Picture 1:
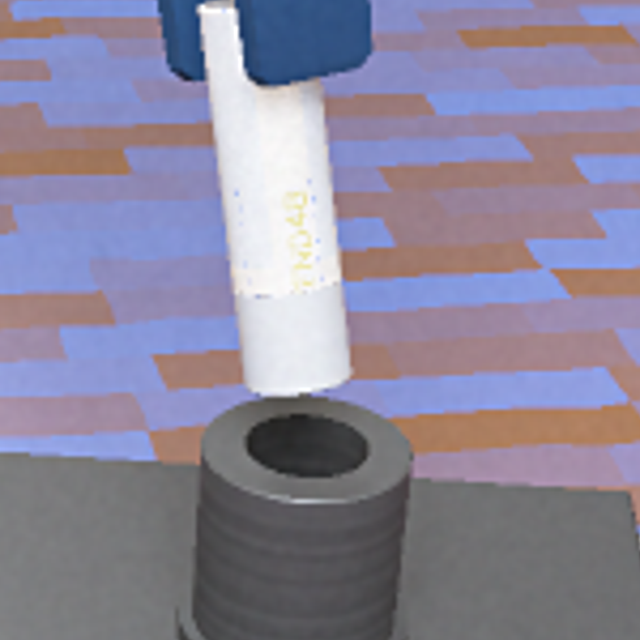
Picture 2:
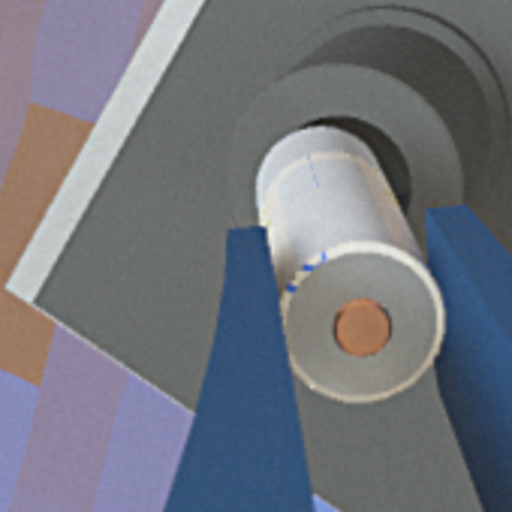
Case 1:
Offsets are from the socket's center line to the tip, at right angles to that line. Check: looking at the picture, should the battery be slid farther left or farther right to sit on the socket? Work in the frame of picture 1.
Farther right

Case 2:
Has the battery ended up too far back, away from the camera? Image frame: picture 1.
No

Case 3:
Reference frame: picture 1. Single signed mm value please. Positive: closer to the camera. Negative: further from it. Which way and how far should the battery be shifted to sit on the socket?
-2

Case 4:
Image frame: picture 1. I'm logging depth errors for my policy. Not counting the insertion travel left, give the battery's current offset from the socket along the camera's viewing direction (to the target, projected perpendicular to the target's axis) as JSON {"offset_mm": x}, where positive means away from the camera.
{"offset_mm": -2}

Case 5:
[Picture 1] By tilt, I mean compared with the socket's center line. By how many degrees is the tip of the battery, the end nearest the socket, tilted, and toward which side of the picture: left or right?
11° to the right

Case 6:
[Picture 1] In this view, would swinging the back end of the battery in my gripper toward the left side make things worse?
Yes

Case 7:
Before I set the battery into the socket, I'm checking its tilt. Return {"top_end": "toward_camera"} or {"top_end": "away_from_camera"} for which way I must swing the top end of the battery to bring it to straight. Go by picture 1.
{"top_end": "toward_camera"}

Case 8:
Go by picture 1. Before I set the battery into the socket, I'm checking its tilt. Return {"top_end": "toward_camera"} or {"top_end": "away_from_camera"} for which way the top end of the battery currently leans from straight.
{"top_end": "away_from_camera"}
